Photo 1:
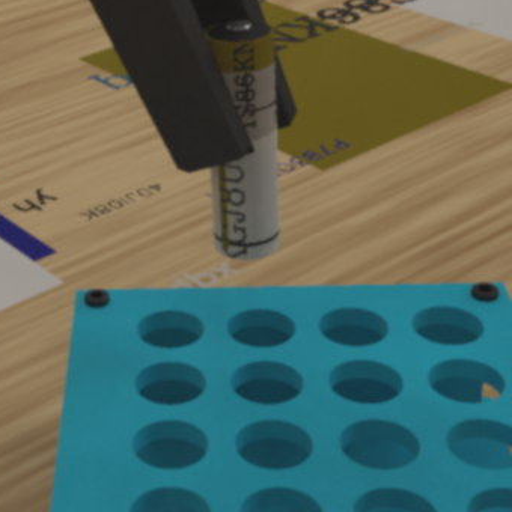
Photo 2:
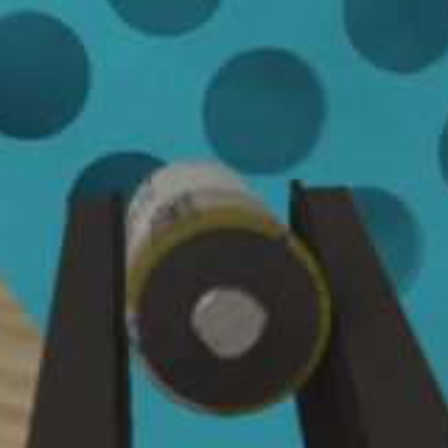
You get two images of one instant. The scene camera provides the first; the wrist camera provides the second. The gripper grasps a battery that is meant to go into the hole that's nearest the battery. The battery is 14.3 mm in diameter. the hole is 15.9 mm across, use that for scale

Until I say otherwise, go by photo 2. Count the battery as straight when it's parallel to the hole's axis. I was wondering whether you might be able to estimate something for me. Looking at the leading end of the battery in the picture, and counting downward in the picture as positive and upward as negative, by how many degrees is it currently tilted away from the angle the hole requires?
-3°
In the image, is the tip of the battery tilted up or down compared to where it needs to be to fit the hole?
up
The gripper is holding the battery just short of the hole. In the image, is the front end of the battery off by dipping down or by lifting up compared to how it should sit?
up
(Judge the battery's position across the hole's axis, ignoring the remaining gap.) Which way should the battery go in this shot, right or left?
It should go left.
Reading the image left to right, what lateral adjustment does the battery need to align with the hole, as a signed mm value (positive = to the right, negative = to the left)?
-6.5 mm
